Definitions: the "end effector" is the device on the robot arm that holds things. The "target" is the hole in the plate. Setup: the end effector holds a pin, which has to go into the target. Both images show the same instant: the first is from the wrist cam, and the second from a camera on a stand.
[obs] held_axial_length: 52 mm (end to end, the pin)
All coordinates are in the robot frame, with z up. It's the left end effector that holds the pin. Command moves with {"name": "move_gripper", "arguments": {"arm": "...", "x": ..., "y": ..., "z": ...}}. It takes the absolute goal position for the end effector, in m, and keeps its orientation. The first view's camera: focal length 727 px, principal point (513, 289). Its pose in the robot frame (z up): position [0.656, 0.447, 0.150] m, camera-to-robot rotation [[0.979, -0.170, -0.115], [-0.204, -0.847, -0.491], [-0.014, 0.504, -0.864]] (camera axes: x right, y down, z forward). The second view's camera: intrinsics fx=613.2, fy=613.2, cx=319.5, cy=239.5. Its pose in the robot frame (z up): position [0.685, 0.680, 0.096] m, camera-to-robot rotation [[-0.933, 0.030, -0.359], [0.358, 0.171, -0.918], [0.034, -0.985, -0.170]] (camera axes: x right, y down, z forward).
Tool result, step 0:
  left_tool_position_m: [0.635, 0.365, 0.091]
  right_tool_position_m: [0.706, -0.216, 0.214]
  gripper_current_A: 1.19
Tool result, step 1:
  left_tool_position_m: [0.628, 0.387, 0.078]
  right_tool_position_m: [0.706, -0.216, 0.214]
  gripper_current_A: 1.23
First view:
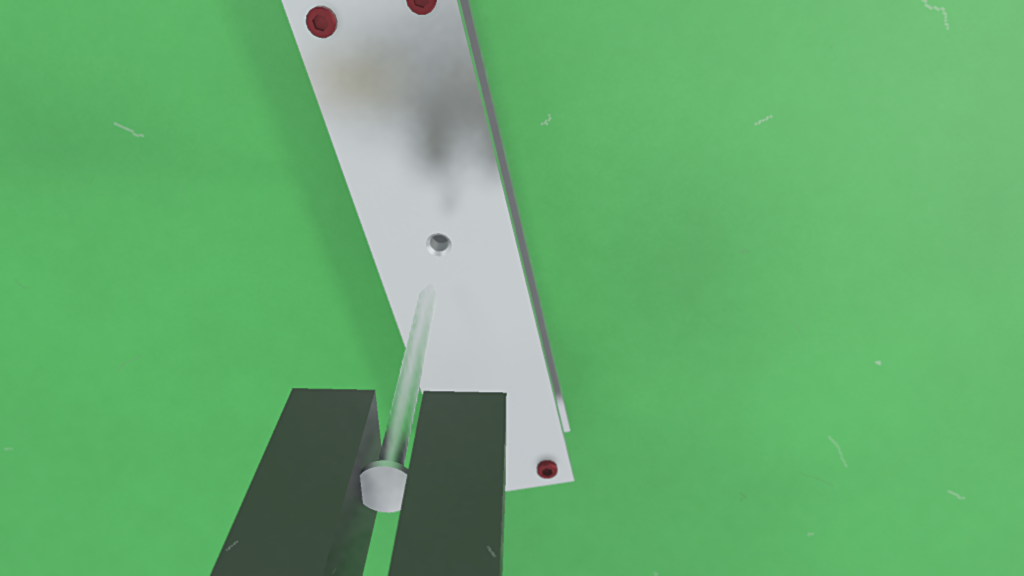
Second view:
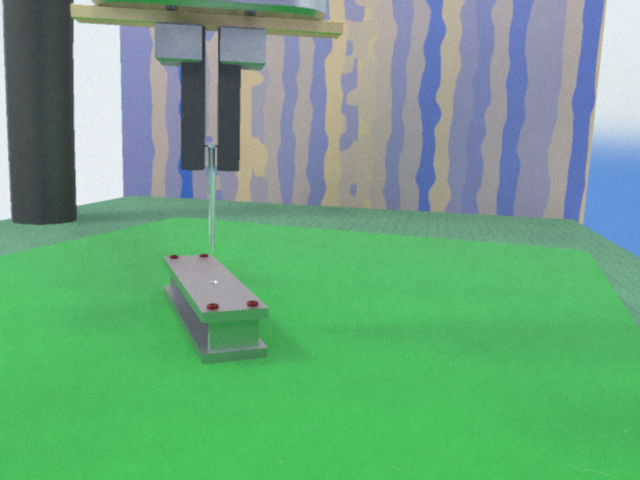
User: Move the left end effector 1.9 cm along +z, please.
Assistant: {"name": "move_gripper", "arguments": {"arm": "left", "x": 0.628, "y": 0.387, "z": 0.097}}

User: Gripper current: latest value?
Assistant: 1.23 A

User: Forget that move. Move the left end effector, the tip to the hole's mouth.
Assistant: {"name": "move_gripper", "arguments": {"arm": "left", "x": 0.628, "y": 0.387, "z": 0.063}}
